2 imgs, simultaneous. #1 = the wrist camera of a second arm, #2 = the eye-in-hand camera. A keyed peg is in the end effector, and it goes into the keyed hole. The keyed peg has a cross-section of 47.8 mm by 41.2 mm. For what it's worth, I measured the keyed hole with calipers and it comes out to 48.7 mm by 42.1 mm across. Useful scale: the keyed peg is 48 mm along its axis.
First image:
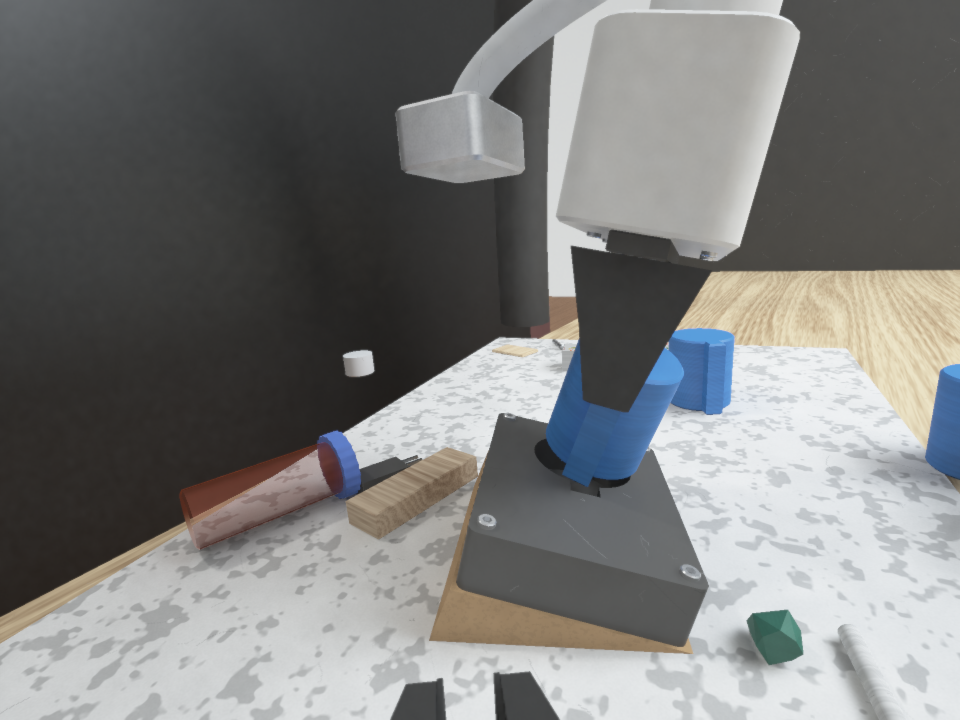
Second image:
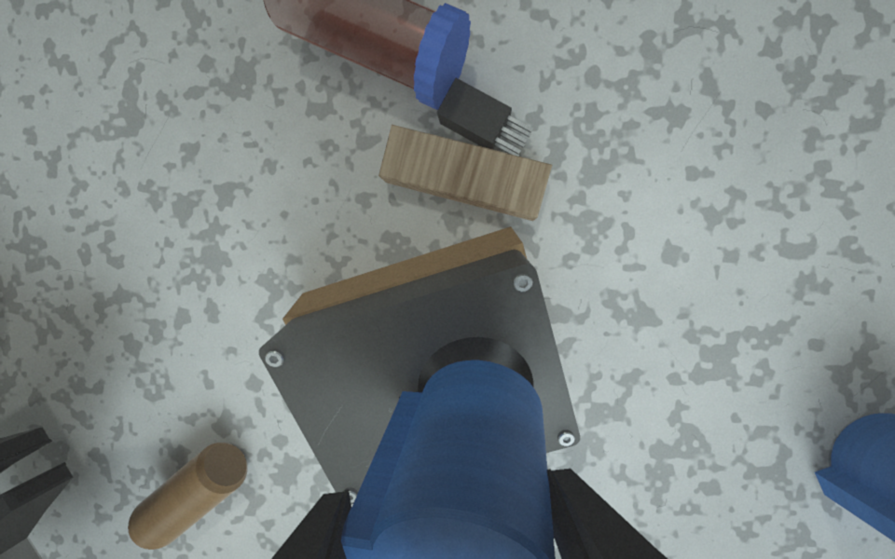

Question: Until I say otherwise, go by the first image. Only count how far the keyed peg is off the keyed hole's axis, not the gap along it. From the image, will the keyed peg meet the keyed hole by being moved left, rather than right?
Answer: Yes
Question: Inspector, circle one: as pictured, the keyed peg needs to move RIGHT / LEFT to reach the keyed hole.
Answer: Left
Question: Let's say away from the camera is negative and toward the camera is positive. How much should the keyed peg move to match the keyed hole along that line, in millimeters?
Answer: +1.1 mm
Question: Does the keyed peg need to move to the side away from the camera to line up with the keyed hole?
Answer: No
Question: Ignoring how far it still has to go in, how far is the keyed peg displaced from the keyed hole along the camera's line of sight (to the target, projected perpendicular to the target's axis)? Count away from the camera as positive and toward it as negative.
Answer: +1.1 mm
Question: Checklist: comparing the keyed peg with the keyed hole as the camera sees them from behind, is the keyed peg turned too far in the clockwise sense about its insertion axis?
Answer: Yes
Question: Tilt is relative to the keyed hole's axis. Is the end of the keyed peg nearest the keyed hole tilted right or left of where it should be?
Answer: left
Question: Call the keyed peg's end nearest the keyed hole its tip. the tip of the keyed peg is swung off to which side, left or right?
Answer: left
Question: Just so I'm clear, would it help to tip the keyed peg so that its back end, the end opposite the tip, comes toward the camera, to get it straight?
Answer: No
